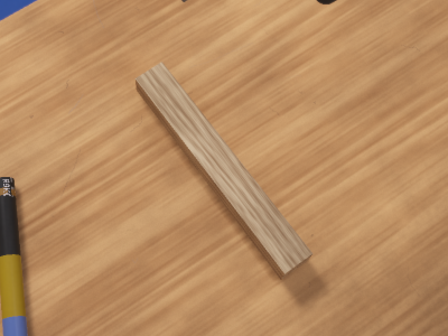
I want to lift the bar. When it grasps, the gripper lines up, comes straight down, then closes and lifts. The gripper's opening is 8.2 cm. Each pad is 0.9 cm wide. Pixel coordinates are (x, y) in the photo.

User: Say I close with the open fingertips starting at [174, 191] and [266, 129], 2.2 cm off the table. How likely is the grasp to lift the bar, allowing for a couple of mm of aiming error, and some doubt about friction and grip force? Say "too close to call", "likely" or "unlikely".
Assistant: too close to call
